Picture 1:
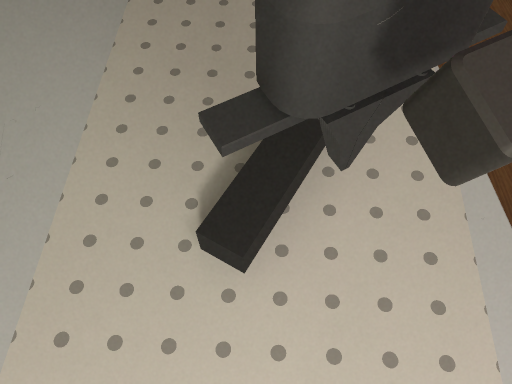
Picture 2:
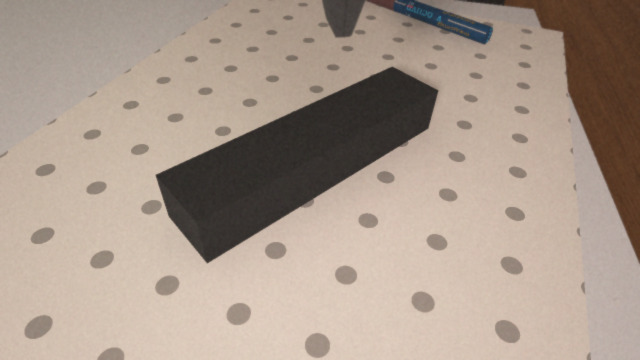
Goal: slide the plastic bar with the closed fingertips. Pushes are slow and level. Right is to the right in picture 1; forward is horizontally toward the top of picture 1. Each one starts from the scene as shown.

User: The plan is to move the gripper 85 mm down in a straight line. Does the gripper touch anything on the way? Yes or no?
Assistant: No

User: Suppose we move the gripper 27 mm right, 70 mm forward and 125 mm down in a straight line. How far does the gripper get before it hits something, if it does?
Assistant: About 138 mm

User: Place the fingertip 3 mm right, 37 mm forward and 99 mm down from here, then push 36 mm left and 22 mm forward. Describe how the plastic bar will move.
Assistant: It slides, and turns clockwise by about 20° (seen from above).

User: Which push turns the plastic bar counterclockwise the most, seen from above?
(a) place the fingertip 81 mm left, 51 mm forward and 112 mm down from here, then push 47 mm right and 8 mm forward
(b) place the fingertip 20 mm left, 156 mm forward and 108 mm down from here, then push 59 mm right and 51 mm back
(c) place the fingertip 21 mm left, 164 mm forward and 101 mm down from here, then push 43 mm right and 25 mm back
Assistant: (a)

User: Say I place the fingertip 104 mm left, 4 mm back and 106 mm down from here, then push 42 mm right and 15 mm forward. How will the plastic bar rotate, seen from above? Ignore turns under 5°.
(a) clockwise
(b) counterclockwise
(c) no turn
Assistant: b

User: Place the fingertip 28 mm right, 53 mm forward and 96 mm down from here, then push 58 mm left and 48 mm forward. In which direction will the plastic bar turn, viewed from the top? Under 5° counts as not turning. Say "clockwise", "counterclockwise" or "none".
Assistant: counterclockwise

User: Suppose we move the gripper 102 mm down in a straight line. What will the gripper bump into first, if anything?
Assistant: Nothing

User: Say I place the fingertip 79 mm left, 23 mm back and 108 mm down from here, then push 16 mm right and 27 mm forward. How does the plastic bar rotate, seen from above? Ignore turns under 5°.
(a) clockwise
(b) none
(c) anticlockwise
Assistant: b

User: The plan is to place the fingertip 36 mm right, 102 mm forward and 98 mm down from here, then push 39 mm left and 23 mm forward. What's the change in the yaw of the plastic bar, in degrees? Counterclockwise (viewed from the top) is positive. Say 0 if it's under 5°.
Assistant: 20

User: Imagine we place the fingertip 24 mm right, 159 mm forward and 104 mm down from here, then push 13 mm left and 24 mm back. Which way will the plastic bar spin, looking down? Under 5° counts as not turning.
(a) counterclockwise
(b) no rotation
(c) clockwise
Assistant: b

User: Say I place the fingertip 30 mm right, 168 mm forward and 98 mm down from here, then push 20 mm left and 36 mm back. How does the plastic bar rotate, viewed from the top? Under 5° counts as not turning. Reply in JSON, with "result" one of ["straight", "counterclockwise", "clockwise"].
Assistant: {"result": "straight"}

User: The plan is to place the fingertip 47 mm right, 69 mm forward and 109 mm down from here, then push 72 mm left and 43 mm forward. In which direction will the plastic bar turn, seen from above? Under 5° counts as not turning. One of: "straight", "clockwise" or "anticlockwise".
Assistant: anticlockwise
